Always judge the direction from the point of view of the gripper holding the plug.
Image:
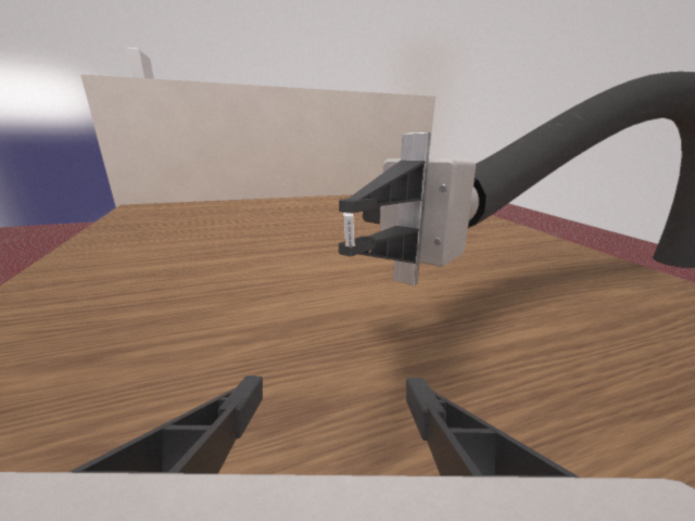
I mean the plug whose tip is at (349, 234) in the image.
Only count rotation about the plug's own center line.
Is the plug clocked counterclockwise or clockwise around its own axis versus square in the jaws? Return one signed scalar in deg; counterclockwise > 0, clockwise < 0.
-5

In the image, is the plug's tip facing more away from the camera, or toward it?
toward
